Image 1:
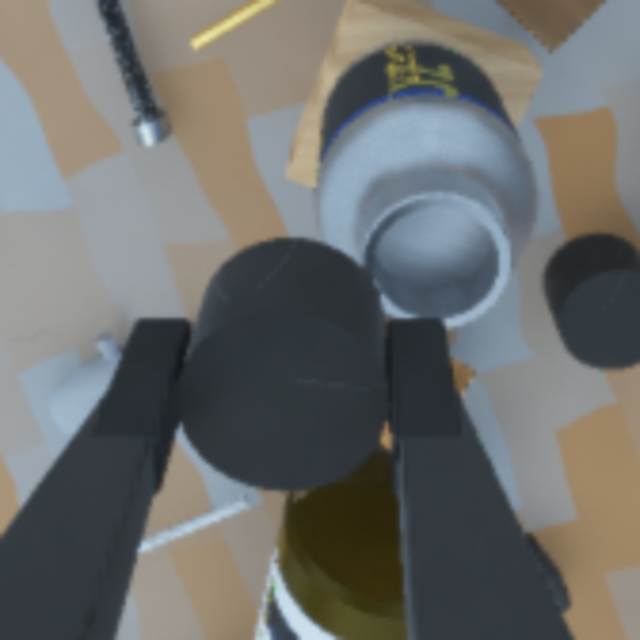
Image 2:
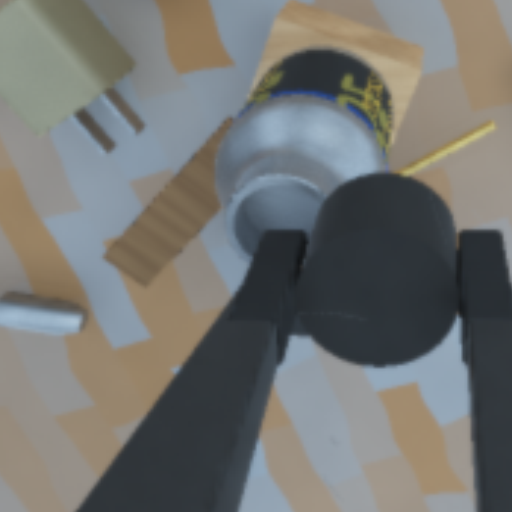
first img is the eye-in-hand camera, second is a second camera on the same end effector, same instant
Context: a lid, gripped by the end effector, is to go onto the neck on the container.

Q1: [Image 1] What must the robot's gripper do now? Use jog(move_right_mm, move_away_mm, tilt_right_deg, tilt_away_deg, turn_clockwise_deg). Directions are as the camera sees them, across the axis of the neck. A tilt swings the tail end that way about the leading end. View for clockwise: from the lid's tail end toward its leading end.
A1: jog(23.3, -3.6, 0, 0, 0)
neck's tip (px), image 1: (436, 264)
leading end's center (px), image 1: (292, 319)
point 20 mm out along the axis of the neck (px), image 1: (450, 339)
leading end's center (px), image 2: (385, 234)
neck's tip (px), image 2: (281, 227)
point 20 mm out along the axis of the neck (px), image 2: (258, 290)
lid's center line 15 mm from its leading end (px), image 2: (379, 284)
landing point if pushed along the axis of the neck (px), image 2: (387, 210)
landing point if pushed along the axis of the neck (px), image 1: (296, 287)
